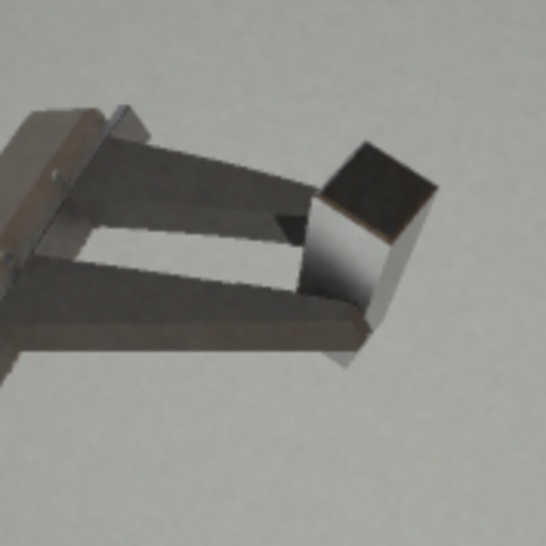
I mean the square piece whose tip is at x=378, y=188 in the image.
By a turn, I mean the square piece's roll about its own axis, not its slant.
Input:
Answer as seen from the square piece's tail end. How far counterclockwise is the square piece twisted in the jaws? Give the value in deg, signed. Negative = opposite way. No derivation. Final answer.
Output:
12

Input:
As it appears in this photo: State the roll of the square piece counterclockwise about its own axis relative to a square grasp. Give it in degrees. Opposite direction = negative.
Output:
-12

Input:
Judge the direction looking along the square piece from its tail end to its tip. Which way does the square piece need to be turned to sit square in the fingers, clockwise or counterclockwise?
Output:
clockwise

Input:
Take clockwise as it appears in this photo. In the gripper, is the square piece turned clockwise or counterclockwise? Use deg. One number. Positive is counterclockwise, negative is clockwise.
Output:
-12
